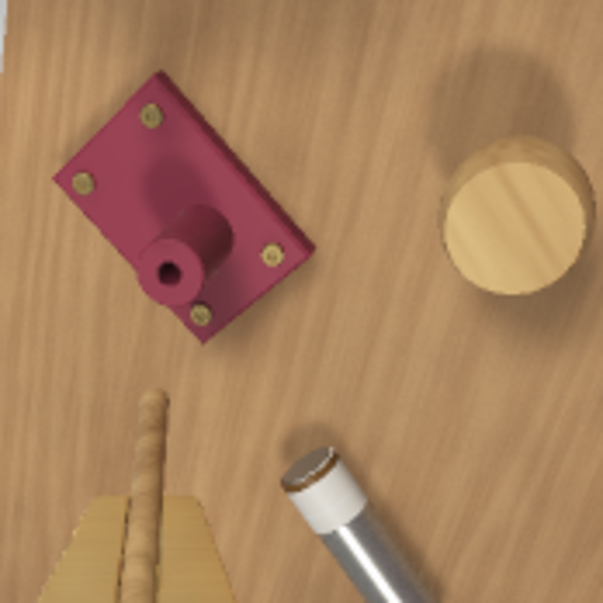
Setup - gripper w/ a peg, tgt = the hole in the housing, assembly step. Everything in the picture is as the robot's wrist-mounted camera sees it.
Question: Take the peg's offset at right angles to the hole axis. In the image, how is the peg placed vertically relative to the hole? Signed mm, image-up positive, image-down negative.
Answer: -8 mm
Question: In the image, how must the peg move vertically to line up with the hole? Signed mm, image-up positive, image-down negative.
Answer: +8 mm
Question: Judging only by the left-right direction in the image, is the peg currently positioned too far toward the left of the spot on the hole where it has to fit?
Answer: No
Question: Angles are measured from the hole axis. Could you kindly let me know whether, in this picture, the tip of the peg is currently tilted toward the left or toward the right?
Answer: The tip is tilted toward the left.
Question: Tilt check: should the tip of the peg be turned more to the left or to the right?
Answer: right
